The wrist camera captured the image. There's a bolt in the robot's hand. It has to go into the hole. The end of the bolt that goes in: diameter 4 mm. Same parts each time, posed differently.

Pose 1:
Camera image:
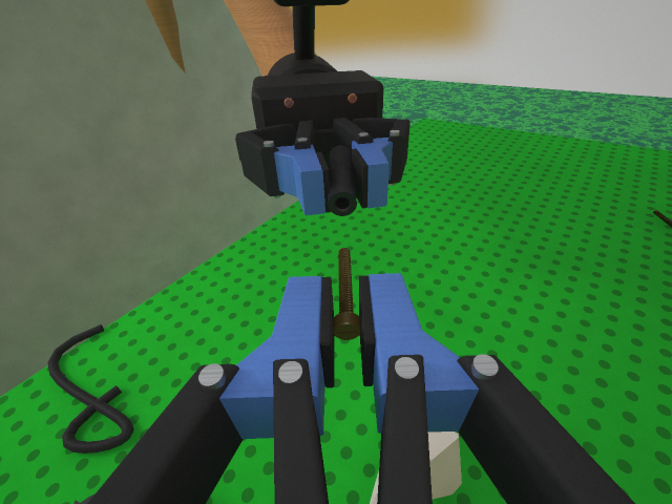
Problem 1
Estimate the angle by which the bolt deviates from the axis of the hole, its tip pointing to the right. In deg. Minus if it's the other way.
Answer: 0

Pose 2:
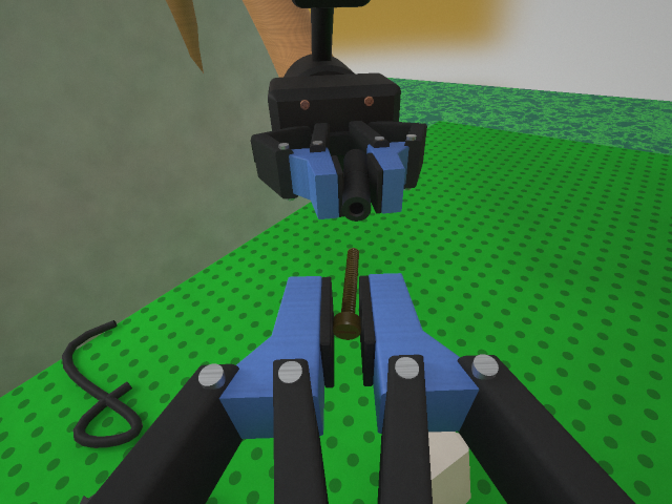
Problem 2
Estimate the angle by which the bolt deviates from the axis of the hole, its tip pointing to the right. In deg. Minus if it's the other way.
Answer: 3
